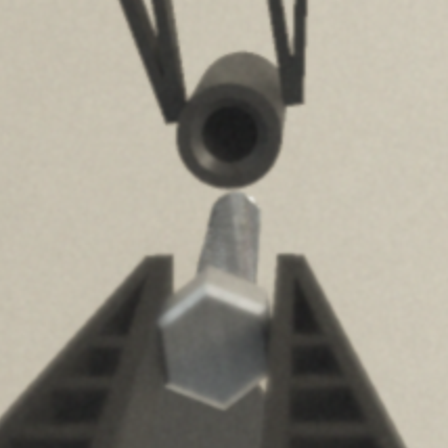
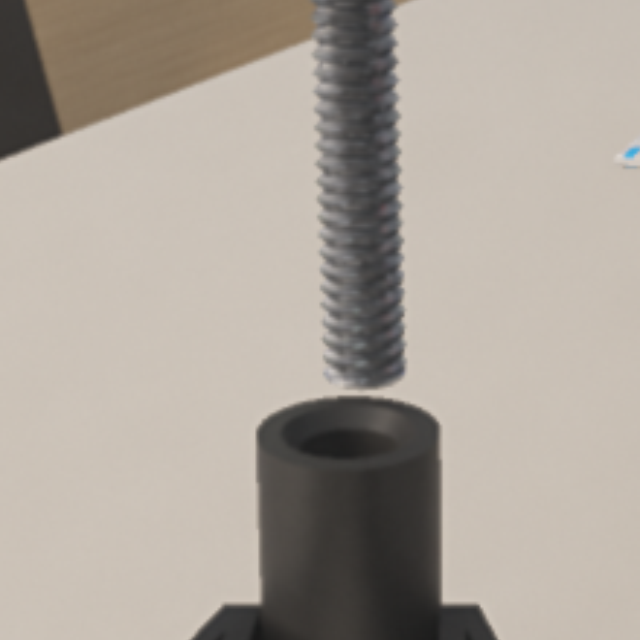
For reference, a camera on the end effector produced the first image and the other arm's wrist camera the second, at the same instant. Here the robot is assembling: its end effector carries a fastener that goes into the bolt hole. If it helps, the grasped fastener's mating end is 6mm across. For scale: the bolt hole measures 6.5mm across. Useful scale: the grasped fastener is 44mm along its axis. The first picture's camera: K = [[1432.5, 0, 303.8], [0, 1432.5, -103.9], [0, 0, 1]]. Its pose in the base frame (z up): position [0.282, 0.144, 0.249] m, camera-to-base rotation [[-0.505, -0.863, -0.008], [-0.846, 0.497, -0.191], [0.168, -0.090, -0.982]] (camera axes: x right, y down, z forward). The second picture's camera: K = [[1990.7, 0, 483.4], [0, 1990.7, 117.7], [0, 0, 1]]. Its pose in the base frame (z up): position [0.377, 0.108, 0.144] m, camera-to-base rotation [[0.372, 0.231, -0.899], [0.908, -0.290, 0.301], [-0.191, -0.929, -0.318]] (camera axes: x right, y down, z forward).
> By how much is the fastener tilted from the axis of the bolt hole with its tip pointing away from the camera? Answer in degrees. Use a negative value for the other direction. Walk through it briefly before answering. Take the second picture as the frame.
Tip at (365, 376)
20 mm back along its center line: (356, 99)
If it were straight, that would be at (360, 100)
The difference has a component of 1.3 px away from the camera
At about 3.53 px/mm, that's 1.3 / 3.53 = 0.4 mm
Its tail end leans asin(0.4 / 20) = 1° that way, so its tip points towards the camera
So: -1
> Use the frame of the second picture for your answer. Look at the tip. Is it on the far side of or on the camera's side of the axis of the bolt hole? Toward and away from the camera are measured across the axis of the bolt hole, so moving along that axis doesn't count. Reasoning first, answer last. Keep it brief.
Tip at (365, 376), bolt hole at (348, 431)
Gap along the axis ≈ 0.2 mm
Pushed straight in, it lands at (365, 379)
Its miss has a component of 51.2 px away from the camera
Scale that way ≈ 5.7 px/mm
Offset = 51.2 / 5.7 = 9.0 mm
So: far side
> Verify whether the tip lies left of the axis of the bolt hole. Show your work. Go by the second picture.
Tip at (365, 376), bolt hole at (348, 431)
Gap along the axis ≈ 0.2 mm
Pushed straight in, it lands at (365, 379)
Its miss has a component of 17.7 px right
Scale that way ≈ 14.73 px/mm
Offset = 17.7 / 14.73 = 1.2 mm
So: no
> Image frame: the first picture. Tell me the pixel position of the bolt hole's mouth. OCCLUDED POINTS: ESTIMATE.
(229, 136)
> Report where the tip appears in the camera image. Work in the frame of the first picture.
(235, 216)
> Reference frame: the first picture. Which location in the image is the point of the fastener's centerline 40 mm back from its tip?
(217, 334)
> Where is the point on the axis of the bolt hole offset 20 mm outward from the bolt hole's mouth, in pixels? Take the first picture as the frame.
(216, 173)
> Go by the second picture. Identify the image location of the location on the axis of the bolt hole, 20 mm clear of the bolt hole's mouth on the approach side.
(343, 137)
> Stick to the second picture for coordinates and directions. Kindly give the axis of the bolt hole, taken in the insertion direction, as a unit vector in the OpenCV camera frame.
[0.00, 0.97, 0.25]
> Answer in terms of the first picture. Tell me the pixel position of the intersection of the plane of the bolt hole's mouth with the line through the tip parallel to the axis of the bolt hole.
(235, 215)
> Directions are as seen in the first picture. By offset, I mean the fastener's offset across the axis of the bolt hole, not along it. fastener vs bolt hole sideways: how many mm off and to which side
0.8 mm, right
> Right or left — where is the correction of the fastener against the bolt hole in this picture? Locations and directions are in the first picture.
Left
